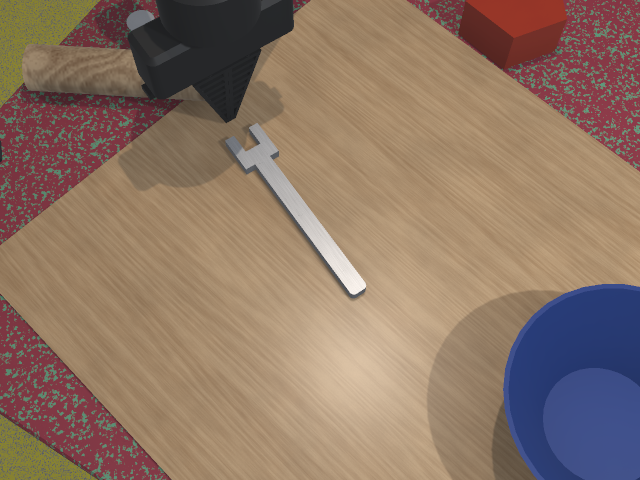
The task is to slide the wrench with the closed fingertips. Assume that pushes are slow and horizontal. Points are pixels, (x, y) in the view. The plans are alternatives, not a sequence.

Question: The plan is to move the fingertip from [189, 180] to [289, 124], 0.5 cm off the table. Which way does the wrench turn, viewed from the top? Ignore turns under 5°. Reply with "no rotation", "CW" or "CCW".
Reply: CW

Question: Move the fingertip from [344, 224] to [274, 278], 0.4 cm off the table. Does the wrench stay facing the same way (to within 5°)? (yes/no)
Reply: no

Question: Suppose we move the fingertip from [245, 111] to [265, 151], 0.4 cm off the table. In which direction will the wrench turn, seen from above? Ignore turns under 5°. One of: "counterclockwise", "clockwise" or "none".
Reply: none

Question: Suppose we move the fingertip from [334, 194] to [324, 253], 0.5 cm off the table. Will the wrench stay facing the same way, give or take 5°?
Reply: No.

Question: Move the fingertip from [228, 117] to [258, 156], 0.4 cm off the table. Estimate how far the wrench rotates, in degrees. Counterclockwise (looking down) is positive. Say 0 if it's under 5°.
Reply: 0

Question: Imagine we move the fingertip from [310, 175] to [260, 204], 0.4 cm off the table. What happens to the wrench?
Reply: It slides, and turns counterclockwise by about 20° (seen from above).

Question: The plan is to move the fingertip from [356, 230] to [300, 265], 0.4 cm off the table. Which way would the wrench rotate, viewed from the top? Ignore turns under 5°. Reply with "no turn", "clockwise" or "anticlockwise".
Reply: clockwise

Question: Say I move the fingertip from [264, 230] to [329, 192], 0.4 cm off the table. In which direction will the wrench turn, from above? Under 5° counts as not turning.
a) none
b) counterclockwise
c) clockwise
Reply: b

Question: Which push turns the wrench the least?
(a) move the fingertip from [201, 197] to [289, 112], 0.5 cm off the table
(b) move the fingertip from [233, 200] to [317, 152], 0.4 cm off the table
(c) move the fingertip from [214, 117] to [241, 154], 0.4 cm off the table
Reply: (c)

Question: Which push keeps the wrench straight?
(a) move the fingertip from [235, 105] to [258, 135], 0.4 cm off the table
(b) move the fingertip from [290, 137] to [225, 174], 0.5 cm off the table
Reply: (a)
